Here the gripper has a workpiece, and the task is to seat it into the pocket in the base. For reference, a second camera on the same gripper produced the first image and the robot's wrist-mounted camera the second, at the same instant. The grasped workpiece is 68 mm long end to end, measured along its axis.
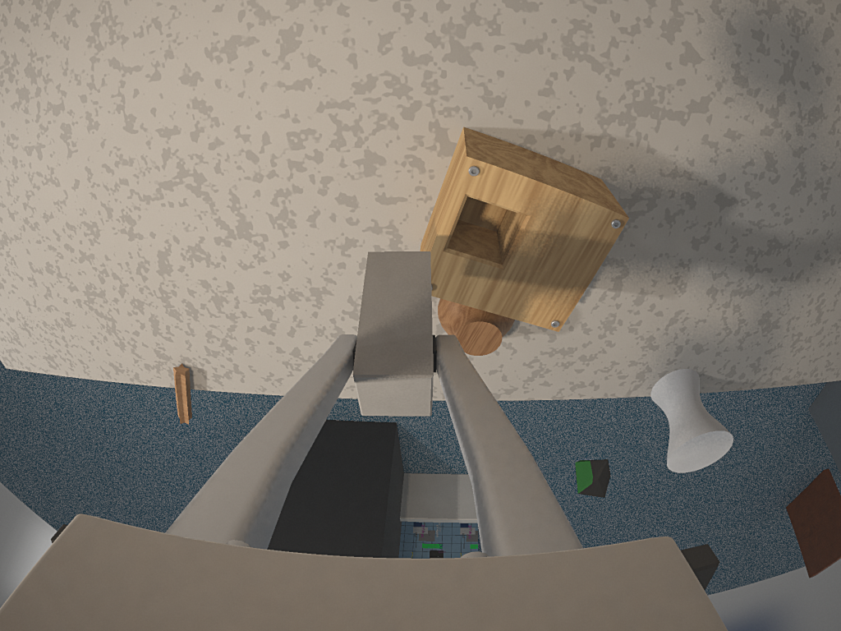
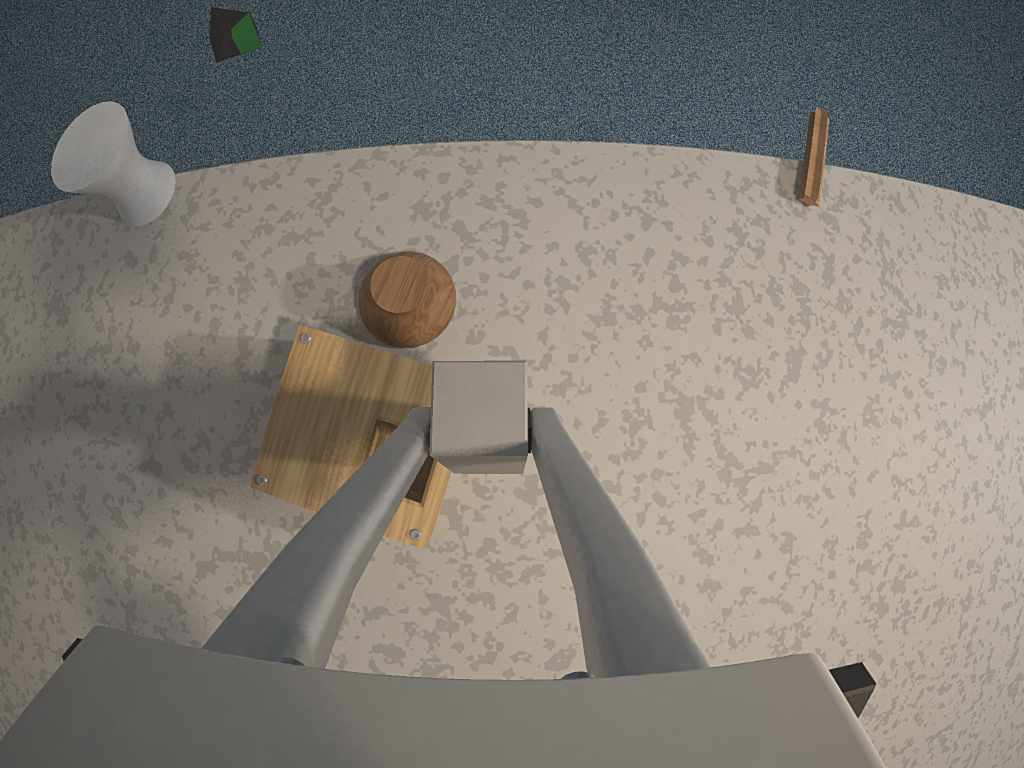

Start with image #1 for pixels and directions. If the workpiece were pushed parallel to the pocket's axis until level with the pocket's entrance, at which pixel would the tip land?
(404, 247)
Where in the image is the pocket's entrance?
(486, 233)
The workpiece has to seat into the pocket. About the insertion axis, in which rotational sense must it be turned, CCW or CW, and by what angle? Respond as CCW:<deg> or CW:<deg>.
CW:17
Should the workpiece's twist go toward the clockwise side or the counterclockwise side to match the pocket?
clockwise
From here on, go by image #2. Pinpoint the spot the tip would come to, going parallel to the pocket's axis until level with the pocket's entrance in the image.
(488, 440)
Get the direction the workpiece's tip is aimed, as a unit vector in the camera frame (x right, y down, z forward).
[0.00, 0.24, 0.97]
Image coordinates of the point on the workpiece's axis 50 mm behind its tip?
(482, 418)
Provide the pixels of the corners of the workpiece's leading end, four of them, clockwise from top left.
(457, 408), (521, 408), (521, 472), (456, 472)
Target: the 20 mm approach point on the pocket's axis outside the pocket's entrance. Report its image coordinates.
(390, 462)
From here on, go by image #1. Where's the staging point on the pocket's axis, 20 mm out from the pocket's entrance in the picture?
(488, 254)
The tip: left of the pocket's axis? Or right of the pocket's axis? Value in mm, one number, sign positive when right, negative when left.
-40.9
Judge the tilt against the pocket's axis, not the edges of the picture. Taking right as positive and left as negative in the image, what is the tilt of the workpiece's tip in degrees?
-3°
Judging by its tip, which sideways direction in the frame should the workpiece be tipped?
Right
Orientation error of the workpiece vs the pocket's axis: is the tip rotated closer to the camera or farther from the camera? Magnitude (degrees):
closer, 8°
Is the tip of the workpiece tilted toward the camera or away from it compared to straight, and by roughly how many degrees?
Toward the camera, 8°
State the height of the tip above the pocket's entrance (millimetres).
23.6 mm
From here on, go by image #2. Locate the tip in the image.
(488, 440)
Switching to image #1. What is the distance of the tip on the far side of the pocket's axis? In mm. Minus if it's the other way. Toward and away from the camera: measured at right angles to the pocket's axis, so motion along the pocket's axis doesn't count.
+9.3
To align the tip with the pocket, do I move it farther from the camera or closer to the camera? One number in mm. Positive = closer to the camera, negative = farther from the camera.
+9.3
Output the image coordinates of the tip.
(400, 273)
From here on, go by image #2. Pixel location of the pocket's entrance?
(397, 461)
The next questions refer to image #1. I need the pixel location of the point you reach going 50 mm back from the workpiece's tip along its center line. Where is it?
(396, 359)
